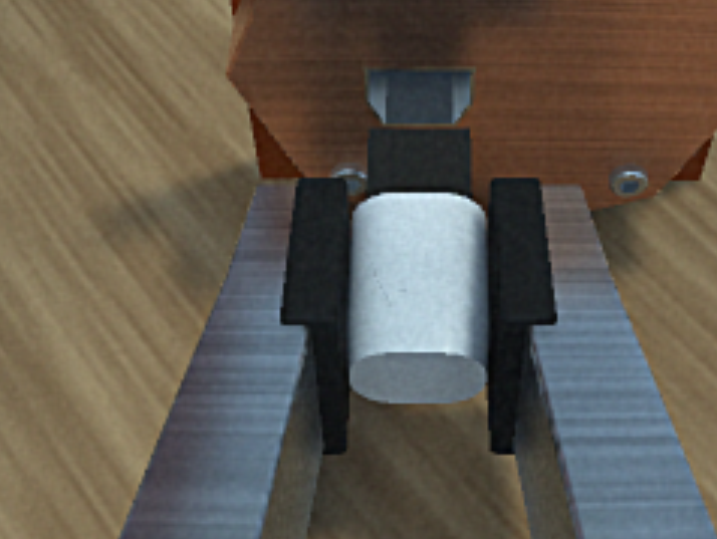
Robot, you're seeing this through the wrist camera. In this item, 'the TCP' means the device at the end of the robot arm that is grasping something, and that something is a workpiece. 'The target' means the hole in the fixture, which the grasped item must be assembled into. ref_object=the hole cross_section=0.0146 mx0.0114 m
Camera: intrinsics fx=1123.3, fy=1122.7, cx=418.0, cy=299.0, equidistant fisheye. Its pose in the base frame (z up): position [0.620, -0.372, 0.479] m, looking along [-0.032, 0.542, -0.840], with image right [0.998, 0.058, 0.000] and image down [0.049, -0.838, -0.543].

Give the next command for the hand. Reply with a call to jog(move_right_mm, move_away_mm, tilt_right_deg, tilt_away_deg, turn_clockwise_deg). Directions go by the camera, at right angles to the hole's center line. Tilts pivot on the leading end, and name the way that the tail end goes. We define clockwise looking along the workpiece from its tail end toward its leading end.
jog(0.0, 0.0, 0, 0, 0)
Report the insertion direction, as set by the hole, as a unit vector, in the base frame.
[-0.06, 1.00, 0.00]
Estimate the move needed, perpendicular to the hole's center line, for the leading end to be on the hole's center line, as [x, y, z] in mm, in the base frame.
[0.0, 0.0, 0.0]
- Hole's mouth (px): (419, 97)
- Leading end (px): (419, 151)
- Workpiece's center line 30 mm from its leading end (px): (418, 336)
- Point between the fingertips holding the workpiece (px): (418, 249)
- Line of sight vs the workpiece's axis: 49.6 deg
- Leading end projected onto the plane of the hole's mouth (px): (419, 97)
